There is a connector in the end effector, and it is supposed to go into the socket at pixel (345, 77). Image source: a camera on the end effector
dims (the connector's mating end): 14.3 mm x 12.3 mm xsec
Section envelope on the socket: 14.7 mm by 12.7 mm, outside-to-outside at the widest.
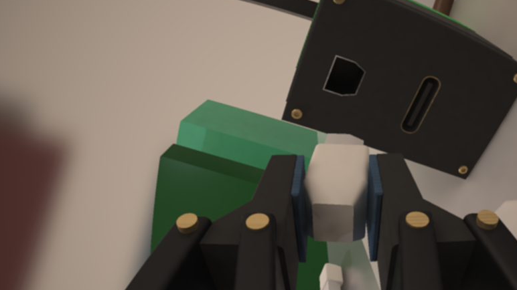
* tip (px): [345, 152]
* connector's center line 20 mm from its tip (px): [340, 181]
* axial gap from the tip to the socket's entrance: 30 mm
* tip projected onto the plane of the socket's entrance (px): [343, 116]
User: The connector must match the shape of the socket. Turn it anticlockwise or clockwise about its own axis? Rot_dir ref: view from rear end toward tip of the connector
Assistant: clockwise
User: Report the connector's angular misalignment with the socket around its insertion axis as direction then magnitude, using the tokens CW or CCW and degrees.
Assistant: CCW 21
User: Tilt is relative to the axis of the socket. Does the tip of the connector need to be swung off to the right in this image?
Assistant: No.
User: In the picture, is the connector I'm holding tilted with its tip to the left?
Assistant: No
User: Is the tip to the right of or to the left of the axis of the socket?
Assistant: left
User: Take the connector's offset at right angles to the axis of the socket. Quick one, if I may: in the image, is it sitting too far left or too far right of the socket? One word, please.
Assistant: left
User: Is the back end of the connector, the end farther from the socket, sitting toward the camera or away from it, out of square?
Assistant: Toward the camera
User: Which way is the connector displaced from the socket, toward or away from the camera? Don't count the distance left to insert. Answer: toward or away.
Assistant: away
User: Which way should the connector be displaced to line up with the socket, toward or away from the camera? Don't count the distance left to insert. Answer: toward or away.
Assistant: toward
